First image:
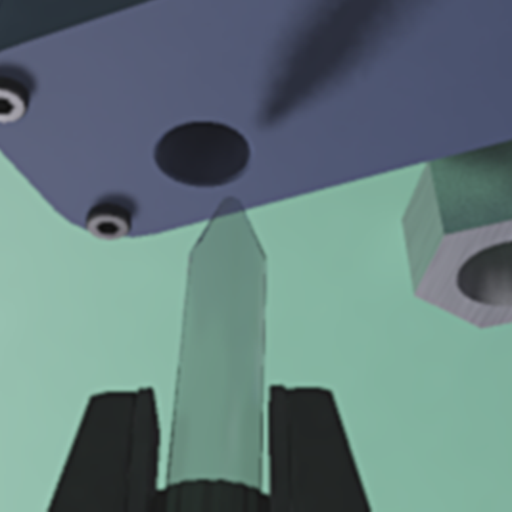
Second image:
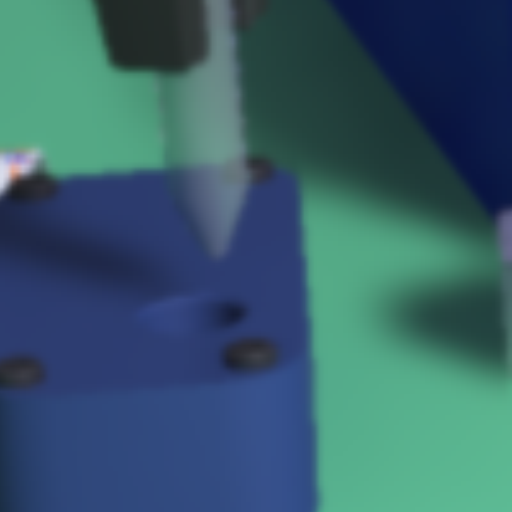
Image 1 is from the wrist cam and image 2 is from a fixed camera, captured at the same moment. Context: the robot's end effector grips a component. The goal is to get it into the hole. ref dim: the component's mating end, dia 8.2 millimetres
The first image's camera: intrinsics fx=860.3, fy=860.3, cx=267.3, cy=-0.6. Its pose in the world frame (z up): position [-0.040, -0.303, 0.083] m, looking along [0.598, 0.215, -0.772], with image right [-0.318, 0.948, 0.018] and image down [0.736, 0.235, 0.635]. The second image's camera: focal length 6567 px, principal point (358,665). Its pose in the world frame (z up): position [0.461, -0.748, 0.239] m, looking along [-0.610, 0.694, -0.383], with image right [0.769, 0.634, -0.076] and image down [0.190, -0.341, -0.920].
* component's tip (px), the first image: (231,202)
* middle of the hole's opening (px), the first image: (203,155)
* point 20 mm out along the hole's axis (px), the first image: (195,314)
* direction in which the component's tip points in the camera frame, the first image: [0.02, -0.64, 0.77]
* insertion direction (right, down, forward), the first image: [-0.02, -0.63, 0.77]
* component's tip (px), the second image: (214,254)
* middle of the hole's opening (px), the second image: (192,314)
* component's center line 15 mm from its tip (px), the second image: (200,115)
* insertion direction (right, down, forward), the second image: [0.08, 0.92, 0.38]
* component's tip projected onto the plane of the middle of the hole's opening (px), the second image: (219,305)
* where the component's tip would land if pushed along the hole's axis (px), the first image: (231,164)

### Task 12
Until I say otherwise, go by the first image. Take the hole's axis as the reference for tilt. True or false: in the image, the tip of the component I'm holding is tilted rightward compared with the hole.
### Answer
True

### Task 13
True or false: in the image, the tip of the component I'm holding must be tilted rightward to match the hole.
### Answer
False

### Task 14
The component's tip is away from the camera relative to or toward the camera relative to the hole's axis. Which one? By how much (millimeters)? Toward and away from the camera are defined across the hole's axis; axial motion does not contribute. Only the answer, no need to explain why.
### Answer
away, 1 mm

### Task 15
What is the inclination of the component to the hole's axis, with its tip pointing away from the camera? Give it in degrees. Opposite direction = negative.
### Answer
-0.5

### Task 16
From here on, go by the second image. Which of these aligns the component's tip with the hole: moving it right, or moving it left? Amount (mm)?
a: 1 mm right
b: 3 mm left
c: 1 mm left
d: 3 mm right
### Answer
b

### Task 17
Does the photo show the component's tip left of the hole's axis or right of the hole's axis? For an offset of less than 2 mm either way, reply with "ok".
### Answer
right
